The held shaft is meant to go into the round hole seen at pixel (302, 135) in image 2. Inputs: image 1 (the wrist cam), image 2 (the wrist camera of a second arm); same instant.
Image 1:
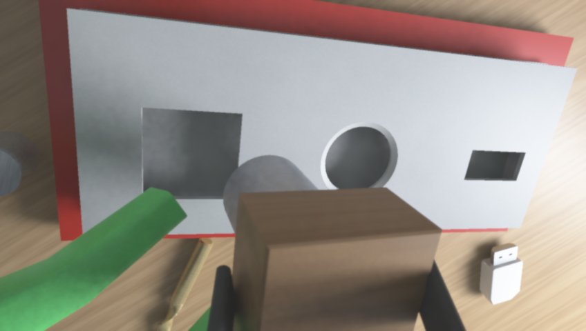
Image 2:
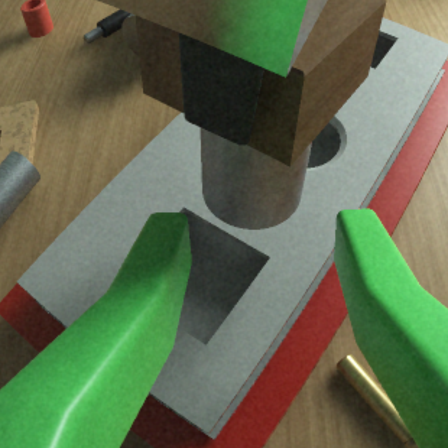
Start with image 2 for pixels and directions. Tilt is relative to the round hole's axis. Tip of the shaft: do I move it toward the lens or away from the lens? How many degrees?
Away from the lens, 5°
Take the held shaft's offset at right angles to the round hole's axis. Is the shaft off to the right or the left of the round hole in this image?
The left
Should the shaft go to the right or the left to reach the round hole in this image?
The right
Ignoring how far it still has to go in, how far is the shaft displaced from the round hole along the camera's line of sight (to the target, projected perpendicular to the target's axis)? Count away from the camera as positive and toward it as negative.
-36.2 mm
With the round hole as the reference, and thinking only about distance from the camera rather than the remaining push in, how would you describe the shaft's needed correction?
Further from the camera
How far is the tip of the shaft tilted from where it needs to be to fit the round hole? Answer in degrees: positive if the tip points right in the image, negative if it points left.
-3°
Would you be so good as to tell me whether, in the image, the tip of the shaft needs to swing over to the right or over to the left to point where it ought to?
It needs to swing 3° over to the right.
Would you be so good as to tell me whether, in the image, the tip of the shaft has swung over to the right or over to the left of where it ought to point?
It has swung 3° over to the left.
